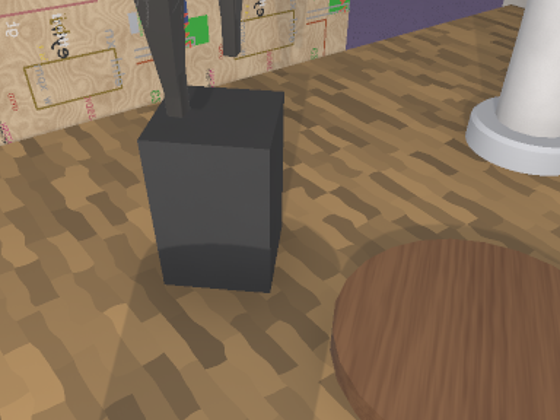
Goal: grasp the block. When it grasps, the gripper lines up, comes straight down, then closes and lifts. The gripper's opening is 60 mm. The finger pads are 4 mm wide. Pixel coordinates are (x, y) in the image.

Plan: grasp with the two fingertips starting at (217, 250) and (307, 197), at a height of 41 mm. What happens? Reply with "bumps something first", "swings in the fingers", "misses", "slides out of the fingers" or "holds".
slides out of the fingers
